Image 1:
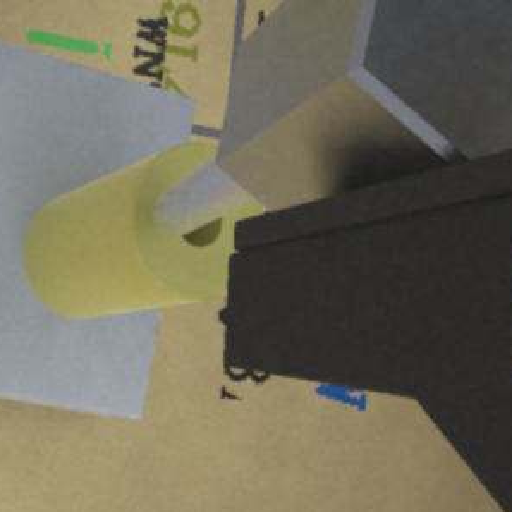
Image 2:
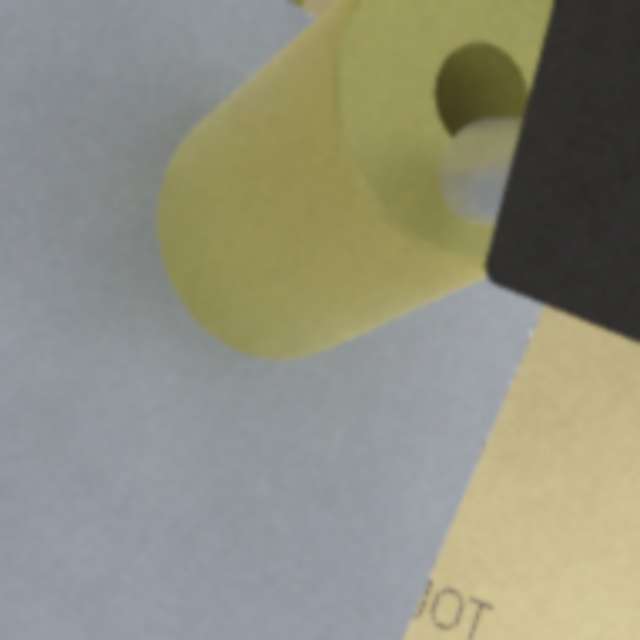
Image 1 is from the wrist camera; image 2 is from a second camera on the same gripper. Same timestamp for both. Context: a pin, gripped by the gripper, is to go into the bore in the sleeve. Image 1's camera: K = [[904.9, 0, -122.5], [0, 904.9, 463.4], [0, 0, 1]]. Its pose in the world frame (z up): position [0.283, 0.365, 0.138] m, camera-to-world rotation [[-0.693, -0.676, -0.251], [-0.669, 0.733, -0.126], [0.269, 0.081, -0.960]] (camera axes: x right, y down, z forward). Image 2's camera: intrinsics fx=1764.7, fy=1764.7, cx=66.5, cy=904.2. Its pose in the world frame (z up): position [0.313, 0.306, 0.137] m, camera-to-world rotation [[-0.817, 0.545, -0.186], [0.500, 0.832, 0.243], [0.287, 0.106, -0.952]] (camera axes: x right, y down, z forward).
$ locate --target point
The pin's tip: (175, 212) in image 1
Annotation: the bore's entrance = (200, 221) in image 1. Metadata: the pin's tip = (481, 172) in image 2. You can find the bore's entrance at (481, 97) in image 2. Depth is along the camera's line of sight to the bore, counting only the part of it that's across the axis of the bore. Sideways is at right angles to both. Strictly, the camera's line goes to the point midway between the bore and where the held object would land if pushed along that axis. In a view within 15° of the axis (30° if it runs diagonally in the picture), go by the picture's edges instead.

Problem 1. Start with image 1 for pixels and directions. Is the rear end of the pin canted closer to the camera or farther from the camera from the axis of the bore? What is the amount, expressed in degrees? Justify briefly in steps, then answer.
If it were straight, the pin would be seen about 35° from end-on
It's seen about 18° from end-on
Its rear end leans 35 - 18 = 17° closer to the camera, so its tip points farther from the camera
=> closer, 17°
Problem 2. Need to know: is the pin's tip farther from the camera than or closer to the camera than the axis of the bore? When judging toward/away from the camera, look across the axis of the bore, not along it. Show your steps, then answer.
Image 1: tip at (175, 212), bore at (200, 221)
Image 2: tip at (481, 172), bore at (481, 97)
Let g be the gap along the axis, d the offset away from image 1's camera, and s the offset downward in image 1
s ≈ -1.8 mm
In image 1 it looks -2.3 mm out along the axis: 0.59 g + 0.81 d + 0.01 s = -2.3
In image 2 it looks 3.4 mm across the axis (down is positive): -0.86 d + 0.51 s = 3.4
Solving: g = 3.0 mm, d = -5.0 mm
=> closer
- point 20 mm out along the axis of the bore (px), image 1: (324, 185)
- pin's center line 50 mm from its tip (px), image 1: (417, 66)
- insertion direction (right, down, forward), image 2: [-0.29, -0.11, 0.95]
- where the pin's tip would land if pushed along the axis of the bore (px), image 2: (454, 187)
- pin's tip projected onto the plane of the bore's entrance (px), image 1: (160, 217)
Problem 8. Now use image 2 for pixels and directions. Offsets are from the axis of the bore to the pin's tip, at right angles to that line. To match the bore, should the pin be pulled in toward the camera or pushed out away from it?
Pushed out
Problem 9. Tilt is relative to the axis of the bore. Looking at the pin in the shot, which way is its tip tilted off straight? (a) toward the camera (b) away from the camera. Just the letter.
b
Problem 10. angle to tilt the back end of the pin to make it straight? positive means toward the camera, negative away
-12°
